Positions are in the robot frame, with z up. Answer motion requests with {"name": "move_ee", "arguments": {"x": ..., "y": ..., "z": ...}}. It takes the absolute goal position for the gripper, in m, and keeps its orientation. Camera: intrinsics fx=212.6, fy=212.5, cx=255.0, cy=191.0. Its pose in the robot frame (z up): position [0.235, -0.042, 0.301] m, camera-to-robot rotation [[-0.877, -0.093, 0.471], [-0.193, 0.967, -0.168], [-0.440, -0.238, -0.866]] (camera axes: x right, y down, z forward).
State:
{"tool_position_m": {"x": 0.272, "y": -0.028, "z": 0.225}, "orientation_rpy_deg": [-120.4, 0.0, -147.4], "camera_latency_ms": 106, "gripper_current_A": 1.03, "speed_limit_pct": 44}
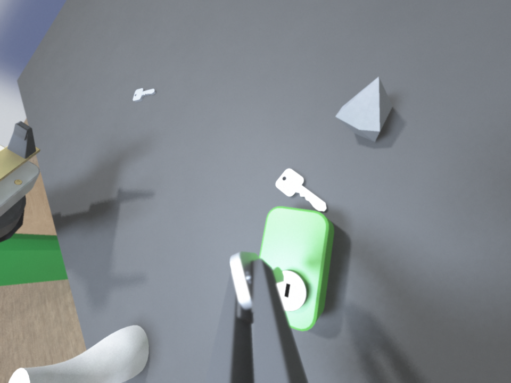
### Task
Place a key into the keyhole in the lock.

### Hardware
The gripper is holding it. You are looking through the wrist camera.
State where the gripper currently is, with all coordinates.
{"x": 0.272, "y": -0.028, "z": 0.225}
